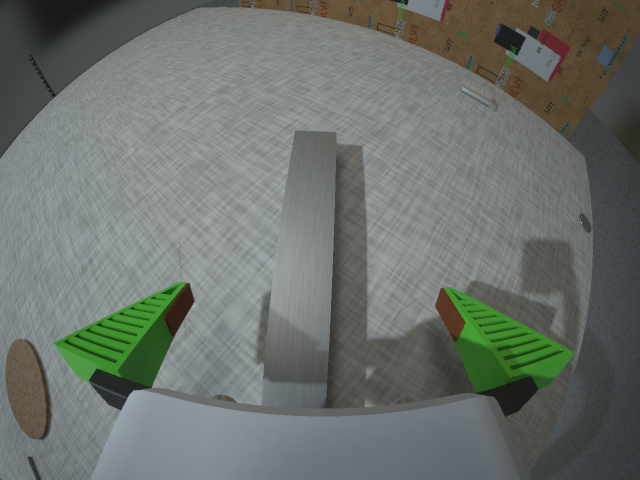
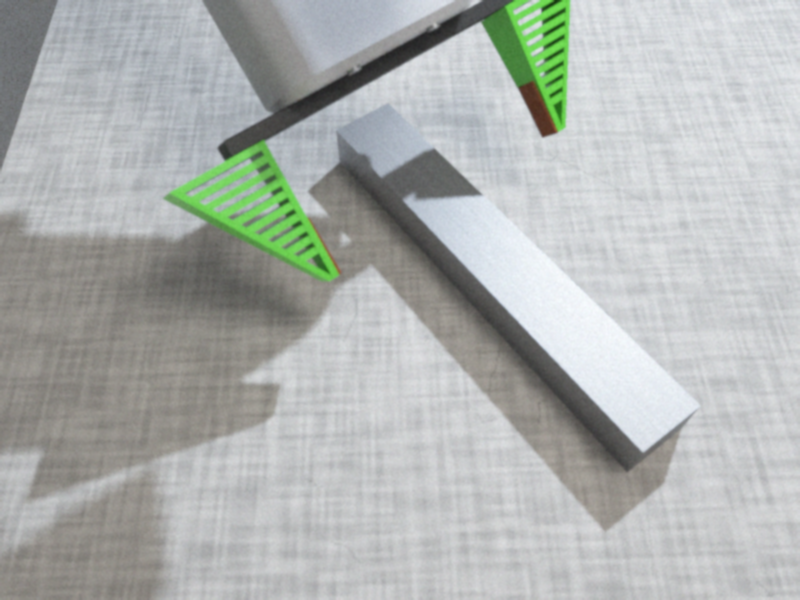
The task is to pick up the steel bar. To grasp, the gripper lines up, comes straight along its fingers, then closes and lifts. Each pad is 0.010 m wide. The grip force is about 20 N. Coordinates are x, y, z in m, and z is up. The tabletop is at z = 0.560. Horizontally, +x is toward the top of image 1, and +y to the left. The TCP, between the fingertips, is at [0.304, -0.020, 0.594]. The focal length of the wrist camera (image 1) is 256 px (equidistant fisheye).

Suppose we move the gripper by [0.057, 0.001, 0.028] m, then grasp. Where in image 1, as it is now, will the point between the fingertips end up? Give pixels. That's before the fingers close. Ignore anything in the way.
[314, 138]

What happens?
The fingers miss it, and close on air.

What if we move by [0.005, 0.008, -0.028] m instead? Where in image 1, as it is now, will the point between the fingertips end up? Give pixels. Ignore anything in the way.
[298, 300]

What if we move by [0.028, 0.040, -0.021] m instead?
[237, 251]

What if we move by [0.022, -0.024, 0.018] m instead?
[381, 228]
